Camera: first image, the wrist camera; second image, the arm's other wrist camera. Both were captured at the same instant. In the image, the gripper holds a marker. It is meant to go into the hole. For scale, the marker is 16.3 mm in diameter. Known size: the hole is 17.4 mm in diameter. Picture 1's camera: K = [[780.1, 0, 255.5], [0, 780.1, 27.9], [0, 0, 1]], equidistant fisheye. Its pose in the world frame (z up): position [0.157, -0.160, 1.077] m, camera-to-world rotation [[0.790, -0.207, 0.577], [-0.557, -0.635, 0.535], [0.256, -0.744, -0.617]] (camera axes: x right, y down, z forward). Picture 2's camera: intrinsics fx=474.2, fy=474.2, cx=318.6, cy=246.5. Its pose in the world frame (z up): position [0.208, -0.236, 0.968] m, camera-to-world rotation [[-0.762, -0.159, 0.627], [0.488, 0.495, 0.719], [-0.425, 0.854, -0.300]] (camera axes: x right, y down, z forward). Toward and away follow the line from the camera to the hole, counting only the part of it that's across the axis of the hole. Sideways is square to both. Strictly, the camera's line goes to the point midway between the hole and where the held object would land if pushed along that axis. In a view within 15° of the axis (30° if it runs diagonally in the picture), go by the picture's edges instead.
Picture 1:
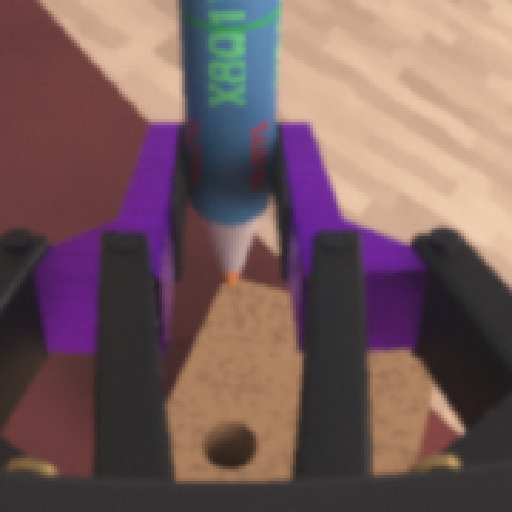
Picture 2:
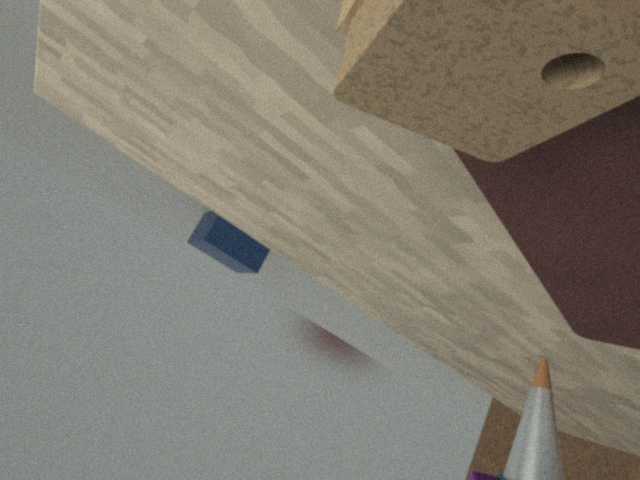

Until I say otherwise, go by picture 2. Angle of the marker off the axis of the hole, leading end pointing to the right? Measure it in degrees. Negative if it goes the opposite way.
-1
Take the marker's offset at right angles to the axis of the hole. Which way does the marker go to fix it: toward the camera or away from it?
Toward the camera, 1 mm.
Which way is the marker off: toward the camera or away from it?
Away from the camera, 1 mm.
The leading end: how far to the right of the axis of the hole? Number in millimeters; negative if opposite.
0
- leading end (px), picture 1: (231, 284)
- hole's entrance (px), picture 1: (229, 444)
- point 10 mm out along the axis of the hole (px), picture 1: (230, 431)
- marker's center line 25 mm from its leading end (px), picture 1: (230, 211)
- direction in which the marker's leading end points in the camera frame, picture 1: [-0.02, 0.81, 0.58]
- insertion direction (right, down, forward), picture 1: [-0.04, 0.82, 0.58]
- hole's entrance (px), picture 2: (572, 71)
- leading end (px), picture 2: (544, 358)
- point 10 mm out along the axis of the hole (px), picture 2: (569, 100)
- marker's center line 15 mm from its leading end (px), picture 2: (539, 418)
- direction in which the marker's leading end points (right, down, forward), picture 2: [0.20, -0.95, 0.24]
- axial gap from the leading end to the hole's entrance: 87 mm
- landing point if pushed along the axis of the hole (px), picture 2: (573, 73)
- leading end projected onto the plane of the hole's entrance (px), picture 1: (228, 443)
